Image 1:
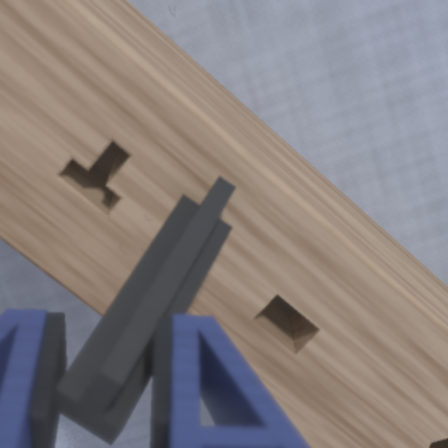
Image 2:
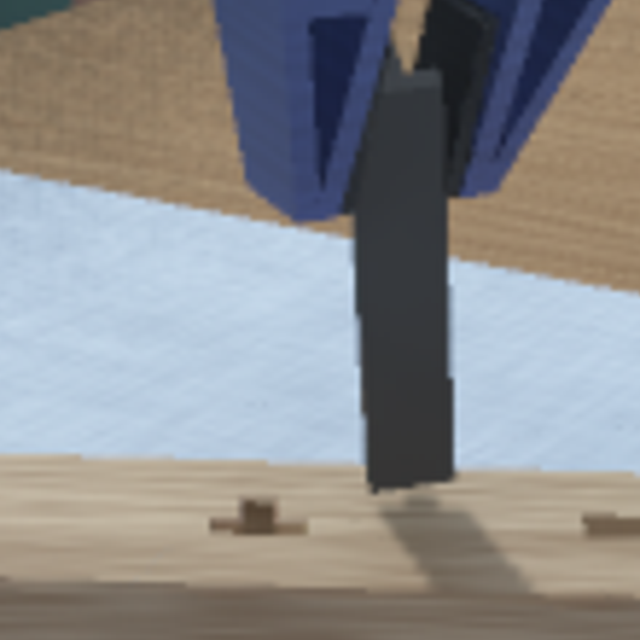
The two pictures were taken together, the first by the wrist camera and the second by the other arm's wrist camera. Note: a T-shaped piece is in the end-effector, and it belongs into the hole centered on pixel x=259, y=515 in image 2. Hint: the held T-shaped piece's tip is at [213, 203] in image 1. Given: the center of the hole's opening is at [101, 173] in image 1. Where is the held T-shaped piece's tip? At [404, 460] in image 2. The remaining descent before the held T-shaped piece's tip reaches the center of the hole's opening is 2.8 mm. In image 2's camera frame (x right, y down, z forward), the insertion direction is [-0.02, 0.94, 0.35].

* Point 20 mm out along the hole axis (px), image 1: [83, 224]
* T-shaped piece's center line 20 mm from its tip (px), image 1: [160, 290]
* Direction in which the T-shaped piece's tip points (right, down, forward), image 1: [0.30, -0.60, 0.74]
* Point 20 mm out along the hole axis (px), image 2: [266, 285]
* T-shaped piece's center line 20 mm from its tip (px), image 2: [396, 269]
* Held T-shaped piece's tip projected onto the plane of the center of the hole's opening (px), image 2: [403, 491]
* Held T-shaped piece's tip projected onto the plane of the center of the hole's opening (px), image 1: [212, 196]
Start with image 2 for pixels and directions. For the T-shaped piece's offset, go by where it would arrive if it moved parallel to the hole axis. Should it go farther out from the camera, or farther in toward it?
Farther in toward the camera, 6.8 mm.
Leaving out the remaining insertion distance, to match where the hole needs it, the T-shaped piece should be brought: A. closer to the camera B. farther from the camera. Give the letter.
A
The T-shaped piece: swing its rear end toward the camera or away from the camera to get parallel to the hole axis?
Away
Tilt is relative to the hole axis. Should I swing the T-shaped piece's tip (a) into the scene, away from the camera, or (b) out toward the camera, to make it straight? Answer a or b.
b
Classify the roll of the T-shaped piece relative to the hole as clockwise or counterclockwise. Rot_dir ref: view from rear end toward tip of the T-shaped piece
Counterclockwise
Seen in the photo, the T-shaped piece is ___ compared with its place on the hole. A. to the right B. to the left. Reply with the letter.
A
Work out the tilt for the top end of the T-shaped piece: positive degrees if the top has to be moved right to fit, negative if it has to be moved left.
+5°
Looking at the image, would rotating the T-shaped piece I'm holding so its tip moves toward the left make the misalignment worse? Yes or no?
No
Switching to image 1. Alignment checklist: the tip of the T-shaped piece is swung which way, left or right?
right
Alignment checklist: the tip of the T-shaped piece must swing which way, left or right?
left
